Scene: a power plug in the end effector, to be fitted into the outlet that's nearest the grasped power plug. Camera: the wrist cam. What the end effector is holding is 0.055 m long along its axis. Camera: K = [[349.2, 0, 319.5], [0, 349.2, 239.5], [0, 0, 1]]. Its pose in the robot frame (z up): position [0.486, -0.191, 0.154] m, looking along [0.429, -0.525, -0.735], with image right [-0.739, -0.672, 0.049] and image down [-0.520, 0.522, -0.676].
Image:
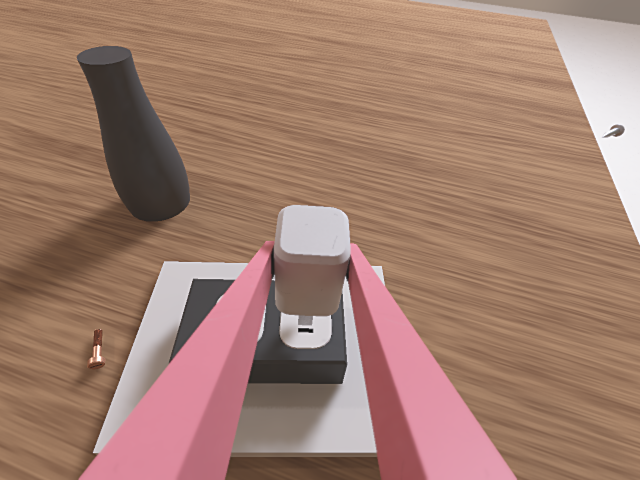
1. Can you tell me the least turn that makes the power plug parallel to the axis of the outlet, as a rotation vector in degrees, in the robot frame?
[-1, 1, 0]
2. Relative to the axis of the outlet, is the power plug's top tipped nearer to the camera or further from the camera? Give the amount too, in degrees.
0.1 degrees further
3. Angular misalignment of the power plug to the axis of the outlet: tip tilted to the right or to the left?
Left
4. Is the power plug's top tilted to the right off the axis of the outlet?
Yes
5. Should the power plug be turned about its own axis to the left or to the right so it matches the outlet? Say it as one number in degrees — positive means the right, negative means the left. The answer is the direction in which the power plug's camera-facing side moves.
1.0
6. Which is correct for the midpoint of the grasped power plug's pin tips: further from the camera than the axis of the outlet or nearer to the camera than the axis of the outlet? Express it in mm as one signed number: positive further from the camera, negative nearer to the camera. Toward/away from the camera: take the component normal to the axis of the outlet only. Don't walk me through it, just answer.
-1.1
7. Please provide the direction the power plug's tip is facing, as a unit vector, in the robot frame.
[0.02, 0.02, -1.00]
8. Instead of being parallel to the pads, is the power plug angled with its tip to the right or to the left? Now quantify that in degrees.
2.3 degrees left
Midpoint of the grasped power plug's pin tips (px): [305, 311]
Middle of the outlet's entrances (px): [305, 318]
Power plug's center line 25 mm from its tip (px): [308, 279]
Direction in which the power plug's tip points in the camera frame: [-0.08, 0.68, 0.73]
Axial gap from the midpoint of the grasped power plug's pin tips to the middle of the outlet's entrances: 7.6 mm
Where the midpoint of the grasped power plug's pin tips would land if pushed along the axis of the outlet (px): [305, 320]
